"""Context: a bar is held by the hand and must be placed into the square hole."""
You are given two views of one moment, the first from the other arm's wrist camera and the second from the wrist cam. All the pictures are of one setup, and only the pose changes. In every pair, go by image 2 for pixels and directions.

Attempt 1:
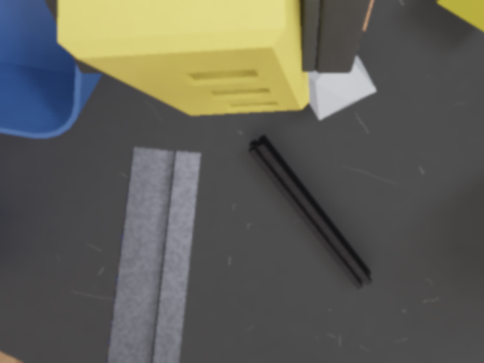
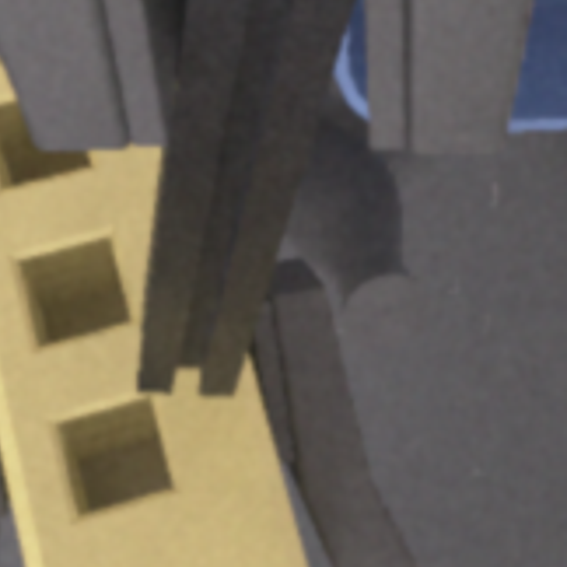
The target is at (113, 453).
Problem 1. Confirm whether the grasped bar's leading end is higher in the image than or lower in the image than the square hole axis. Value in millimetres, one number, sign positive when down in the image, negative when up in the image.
-8.9
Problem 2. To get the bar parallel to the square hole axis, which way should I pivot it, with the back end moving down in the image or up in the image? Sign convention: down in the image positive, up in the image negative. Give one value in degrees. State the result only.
2.1
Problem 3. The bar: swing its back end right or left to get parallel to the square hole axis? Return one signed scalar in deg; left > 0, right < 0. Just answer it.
6.9
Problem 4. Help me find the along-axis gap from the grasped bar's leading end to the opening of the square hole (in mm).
10.2 mm

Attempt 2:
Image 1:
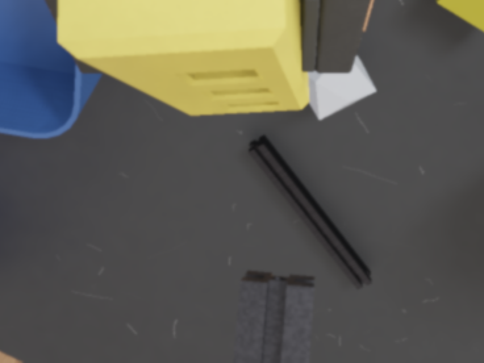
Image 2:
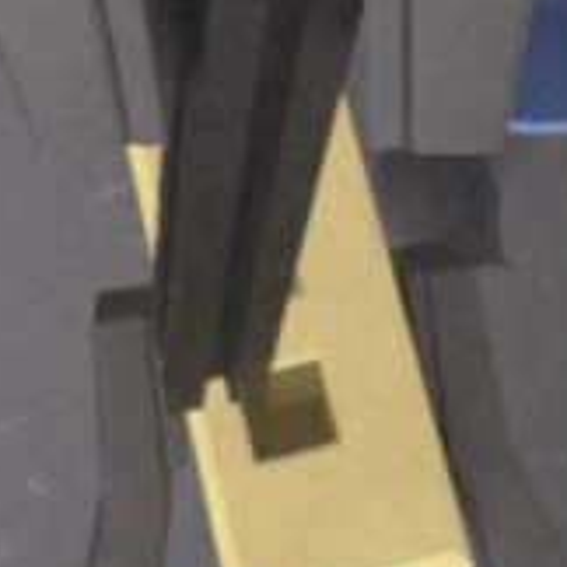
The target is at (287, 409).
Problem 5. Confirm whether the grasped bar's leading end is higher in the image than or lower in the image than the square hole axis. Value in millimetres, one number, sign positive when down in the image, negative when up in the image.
1.9
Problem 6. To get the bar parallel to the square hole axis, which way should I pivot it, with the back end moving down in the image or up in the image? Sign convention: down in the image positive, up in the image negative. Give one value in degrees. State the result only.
3.1
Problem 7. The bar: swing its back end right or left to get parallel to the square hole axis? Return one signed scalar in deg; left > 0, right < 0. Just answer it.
6.7
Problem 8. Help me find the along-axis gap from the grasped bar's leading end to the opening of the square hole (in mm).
29.2 mm

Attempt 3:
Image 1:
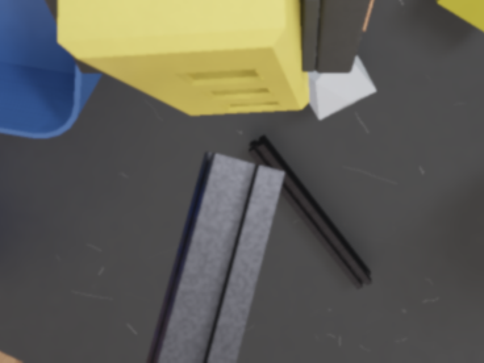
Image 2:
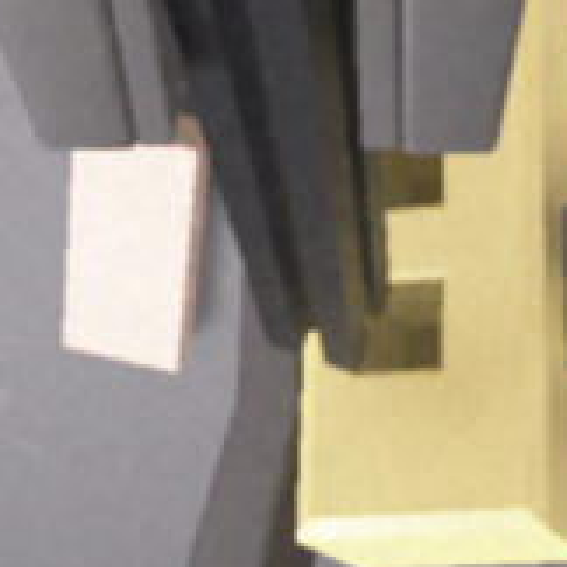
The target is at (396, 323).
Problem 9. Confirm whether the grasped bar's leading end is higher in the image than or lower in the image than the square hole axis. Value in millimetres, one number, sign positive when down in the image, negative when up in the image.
2.3
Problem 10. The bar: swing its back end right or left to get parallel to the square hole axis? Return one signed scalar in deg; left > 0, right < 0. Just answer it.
17.2
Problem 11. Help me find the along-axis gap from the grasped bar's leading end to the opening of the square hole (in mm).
12.7 mm

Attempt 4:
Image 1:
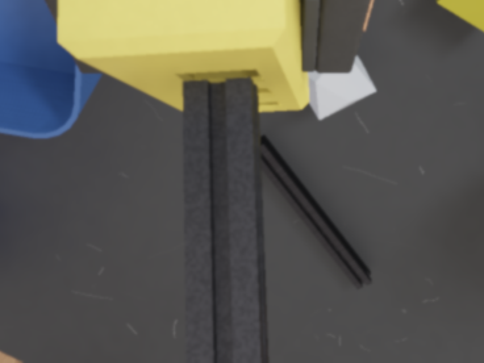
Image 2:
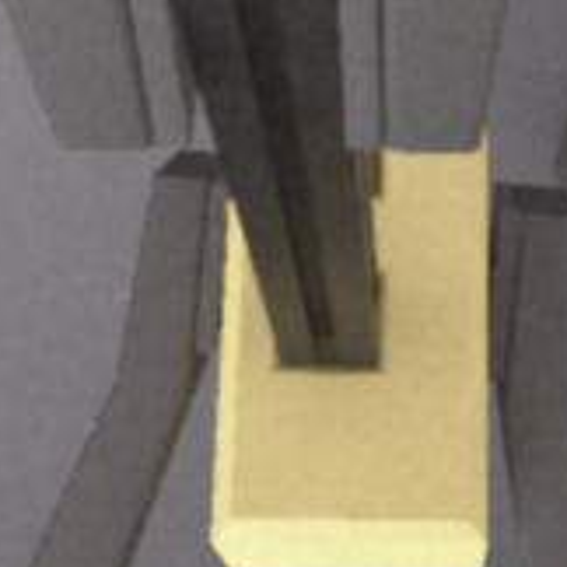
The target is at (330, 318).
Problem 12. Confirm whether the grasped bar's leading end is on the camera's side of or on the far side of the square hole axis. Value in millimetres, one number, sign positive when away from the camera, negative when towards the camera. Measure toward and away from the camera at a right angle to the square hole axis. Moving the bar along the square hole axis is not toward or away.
0.0
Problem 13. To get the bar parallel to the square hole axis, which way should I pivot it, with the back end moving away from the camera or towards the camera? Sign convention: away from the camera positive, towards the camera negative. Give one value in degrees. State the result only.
0.0
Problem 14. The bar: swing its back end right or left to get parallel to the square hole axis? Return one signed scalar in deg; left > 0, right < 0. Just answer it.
0.0
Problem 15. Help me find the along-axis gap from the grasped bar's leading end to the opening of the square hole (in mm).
0.9 mm
